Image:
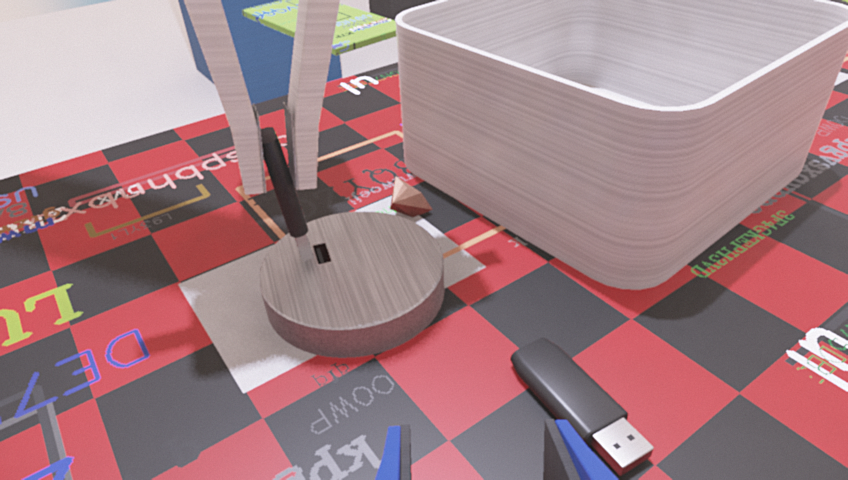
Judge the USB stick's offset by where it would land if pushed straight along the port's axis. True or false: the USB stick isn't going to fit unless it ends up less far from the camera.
False

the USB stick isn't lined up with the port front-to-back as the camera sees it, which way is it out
forward, toward the camera

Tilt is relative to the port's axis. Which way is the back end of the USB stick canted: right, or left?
It's canted left.

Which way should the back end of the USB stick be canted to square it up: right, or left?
It should be canted right.

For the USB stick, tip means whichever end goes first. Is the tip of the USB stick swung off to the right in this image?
Yes.

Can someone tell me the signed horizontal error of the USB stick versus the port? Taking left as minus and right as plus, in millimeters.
-6 mm

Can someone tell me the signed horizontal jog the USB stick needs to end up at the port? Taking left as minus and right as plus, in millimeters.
+6 mm

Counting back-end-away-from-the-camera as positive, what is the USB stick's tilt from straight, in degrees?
4.9 degrees
